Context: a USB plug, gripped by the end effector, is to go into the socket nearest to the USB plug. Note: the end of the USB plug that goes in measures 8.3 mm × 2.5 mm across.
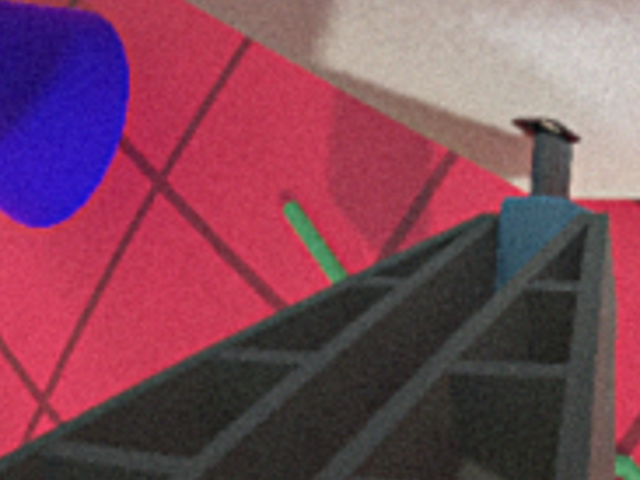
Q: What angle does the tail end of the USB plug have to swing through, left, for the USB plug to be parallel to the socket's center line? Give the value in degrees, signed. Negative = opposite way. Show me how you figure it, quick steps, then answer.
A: Tip at (554, 139)
10 mm back along its center line: (547, 232)
If it were straight, that would be at (547, 231)
The difference has a component of 0.4 px left
At about 9.32 px/mm, that's 0.4 / 9.32 = 0.0 mm
Its tail end leans asin(0.0 / 10) = 0° that way
Final answer: 0
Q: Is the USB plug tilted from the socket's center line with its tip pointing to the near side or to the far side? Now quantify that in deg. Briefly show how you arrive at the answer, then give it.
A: If it were straight, the USB plug would be seen about 76° from end-on
It's seen about 80° from end-on
Its tail end leans 80 - 76 = 4° to the far side, so its tip points to the near side
Final answer: 4° to the near side
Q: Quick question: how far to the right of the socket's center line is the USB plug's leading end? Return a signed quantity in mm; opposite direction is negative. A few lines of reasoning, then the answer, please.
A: Tip at (554, 139), socket at (547, 131)
Gap along the axis ≈ 0.4 mm
Pushed straight in, it lands at (554, 135)
Its miss has a component of 7.8 px right
Scale that way ≈ 9.26 px/mm
Offset = 7.8 / 9.26 = 0.8 mm
Final answer: 0.8
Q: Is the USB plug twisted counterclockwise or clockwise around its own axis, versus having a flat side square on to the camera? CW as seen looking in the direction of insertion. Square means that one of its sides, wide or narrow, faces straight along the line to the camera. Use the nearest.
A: counterclockwise
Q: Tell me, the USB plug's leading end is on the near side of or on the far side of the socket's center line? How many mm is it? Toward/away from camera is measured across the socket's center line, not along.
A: 1.9 mm to the far side
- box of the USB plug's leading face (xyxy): [534, 131, 573, 146]
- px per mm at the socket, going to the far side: 2.3
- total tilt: 3°
